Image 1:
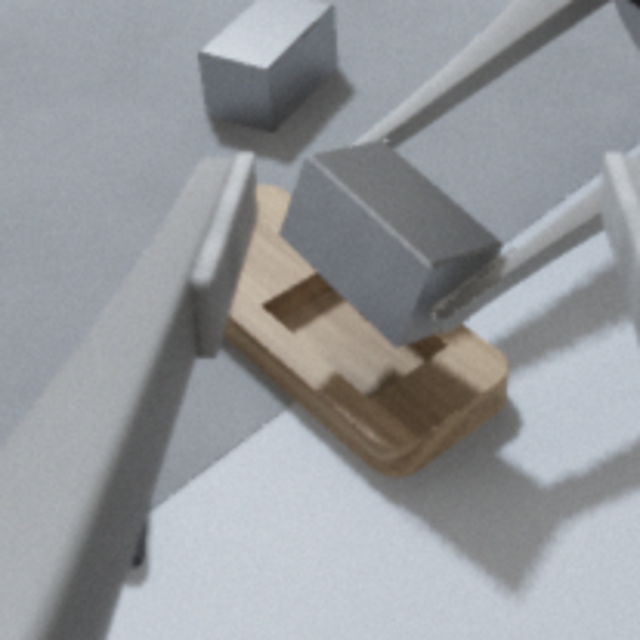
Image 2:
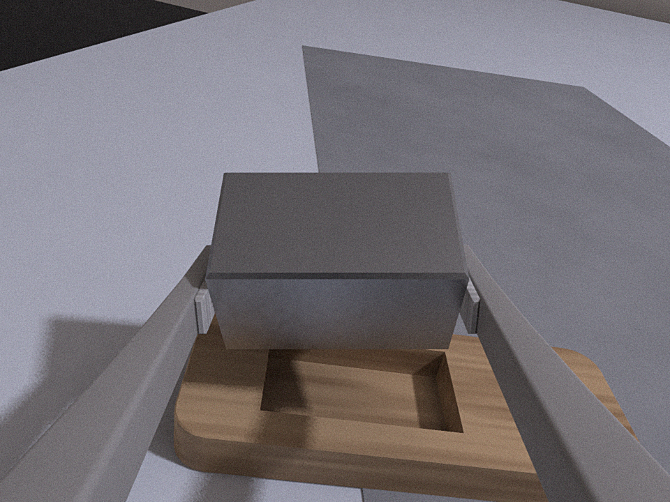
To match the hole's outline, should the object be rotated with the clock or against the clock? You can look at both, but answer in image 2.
with
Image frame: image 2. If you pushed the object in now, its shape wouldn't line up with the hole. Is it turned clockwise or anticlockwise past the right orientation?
It's turned anticlockwise past it.
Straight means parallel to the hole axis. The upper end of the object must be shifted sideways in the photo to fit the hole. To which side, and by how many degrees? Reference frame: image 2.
Right, 6°
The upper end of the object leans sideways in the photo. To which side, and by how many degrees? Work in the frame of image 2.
Left, 6°
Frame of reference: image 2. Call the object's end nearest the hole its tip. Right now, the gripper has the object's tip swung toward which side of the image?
Right
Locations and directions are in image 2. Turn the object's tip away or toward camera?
toward
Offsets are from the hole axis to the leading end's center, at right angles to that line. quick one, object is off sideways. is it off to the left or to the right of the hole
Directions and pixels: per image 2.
to the left
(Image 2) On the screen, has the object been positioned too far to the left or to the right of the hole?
It has been positioned too far to the left.
